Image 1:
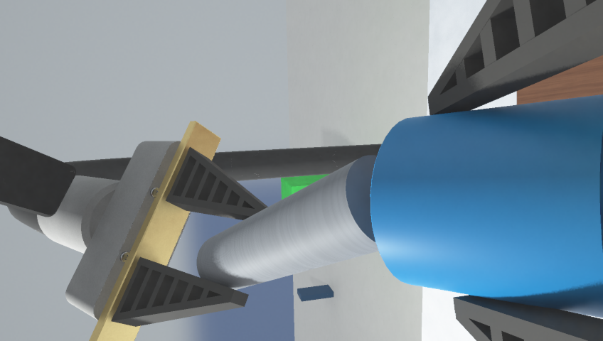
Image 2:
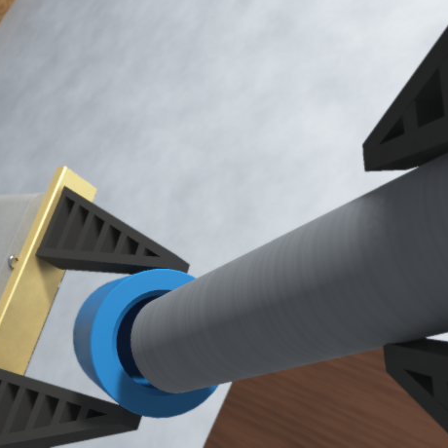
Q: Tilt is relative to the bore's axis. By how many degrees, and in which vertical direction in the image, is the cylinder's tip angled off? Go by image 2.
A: 12.8° down
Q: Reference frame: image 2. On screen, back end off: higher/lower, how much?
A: Higher, 12.8°
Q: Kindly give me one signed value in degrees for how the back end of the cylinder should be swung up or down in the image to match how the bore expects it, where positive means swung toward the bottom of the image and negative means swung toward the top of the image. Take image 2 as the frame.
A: +12.8°
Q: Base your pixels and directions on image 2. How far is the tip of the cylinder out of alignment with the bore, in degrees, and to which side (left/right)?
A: 15.7 degrees, left
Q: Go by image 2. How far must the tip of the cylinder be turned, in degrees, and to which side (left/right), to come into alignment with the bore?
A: 15.7 degrees, right
